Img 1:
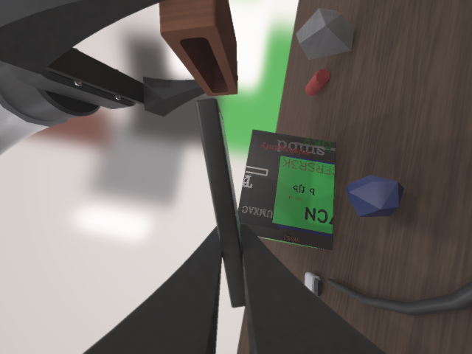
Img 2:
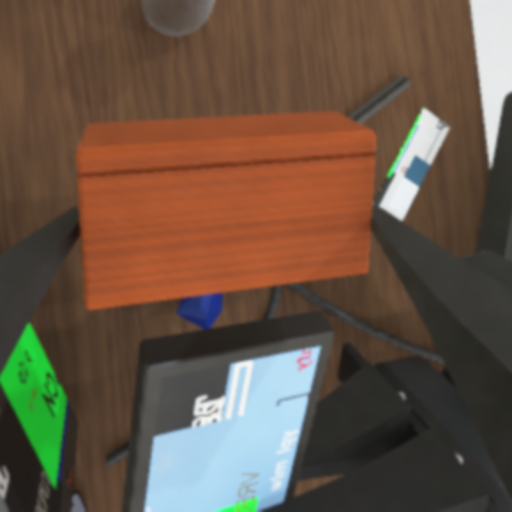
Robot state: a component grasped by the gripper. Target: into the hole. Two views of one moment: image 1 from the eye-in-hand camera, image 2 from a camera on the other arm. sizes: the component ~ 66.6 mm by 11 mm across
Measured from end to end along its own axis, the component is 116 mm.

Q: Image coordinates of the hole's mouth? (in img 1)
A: (210, 72)
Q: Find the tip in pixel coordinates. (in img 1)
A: (212, 111)
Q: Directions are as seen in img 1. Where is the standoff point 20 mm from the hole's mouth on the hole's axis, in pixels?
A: (211, 102)
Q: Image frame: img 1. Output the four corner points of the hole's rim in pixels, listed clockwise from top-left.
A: (177, 39), (206, 36), (230, 92), (213, 93)
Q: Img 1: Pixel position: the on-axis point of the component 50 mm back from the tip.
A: (224, 185)
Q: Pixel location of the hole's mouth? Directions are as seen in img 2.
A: (227, 263)
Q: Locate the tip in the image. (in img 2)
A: (242, 335)
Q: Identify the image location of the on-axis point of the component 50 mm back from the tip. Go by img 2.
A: (222, 448)
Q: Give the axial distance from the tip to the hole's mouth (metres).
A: 0.0276 m
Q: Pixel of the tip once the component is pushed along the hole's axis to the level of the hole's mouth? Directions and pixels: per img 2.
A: (243, 258)
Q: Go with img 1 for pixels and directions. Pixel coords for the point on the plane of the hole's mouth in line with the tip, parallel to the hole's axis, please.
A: (211, 68)
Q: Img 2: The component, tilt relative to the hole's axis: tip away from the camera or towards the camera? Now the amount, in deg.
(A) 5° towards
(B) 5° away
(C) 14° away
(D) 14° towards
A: A
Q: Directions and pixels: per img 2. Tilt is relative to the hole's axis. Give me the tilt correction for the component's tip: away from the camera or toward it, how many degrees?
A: Away from the camera, 5°
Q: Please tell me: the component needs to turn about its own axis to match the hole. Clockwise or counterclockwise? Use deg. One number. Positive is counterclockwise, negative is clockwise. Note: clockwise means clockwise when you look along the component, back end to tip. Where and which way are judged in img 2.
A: 8
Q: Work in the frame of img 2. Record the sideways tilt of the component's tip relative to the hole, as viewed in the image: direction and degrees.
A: Right, 8°
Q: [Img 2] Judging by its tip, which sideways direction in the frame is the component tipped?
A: Right
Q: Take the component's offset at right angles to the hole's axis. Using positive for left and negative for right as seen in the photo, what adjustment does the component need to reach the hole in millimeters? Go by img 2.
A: +5.1 mm
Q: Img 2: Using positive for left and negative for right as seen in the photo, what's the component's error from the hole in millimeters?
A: -5.1 mm
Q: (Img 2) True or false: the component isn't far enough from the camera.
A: False
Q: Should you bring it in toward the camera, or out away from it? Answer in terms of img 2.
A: In toward the camera
